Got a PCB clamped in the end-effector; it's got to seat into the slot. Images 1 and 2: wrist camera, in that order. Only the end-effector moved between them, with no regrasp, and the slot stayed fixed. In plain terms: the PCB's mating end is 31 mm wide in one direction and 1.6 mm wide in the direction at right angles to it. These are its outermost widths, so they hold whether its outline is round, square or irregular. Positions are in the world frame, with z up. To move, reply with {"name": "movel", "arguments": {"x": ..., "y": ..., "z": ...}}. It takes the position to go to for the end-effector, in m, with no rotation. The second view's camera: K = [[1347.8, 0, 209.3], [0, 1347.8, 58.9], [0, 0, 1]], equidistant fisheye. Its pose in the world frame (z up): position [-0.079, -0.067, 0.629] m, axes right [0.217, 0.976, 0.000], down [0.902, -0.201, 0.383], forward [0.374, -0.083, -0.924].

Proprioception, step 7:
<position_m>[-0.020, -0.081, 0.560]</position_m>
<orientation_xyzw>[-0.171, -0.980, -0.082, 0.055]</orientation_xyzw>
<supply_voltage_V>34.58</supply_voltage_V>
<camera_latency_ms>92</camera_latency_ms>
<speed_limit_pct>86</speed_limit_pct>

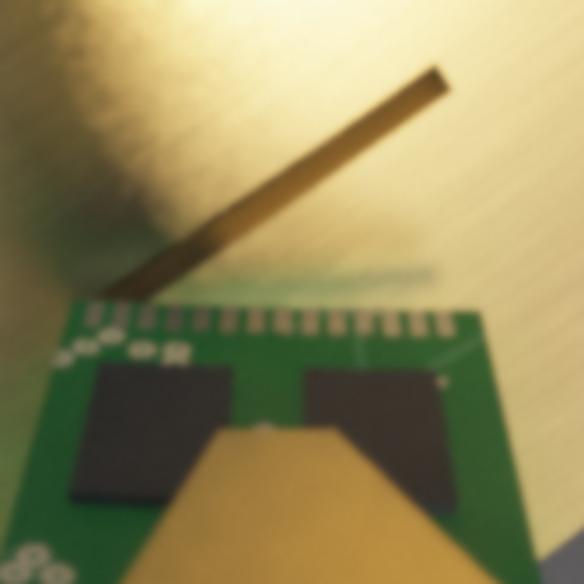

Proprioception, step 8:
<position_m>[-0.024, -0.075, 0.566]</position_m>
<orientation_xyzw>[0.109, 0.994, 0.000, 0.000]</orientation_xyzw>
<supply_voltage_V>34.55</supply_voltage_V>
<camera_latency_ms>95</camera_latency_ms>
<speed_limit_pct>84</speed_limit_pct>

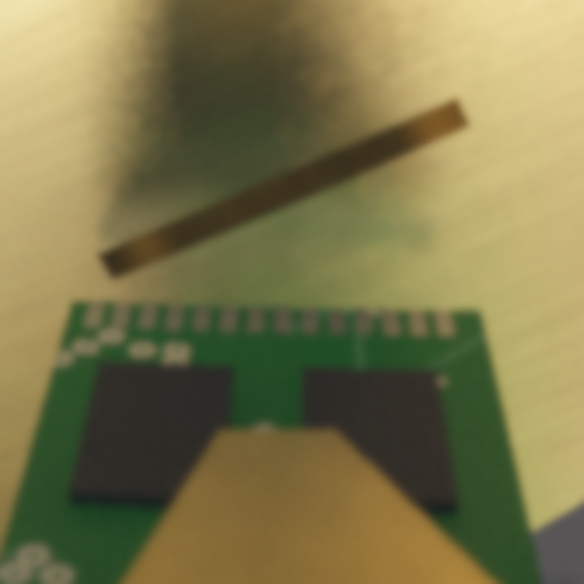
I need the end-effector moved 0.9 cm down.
{"name": "movel", "arguments": {"x": -0.024, "y": -0.075, "z": 0.557}}
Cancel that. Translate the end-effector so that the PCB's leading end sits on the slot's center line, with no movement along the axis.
{"name": "movel", "arguments": {"x": -0.029, "y": -0.073, "z": 0.566}}
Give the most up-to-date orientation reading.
[0.109, 0.994, 0.000, 0.000]
